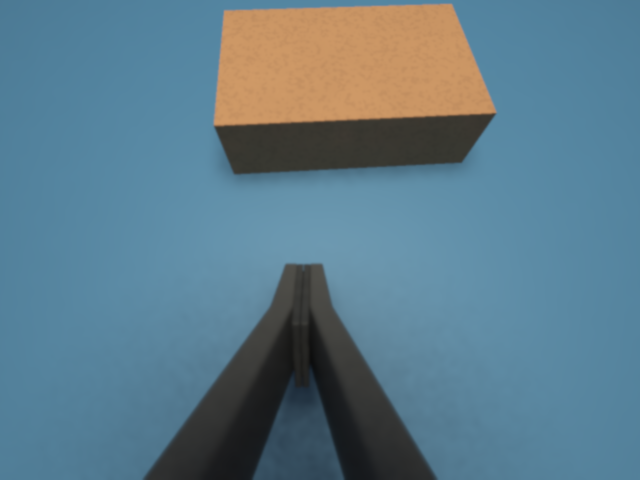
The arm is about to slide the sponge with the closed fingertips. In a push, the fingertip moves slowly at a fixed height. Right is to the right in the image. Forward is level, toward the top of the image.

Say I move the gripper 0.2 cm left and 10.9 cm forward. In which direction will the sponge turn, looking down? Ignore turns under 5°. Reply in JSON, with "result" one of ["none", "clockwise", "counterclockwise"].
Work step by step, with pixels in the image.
The push goes from (304, 292) to (305, 68).
In the image, it goes mostly up.
The center of mass is at (344, 87).
The push's line passes left of the center of mass.
Pushing up, left of the center of mass, turns it clockwise.
Answer: {"result": "clockwise"}
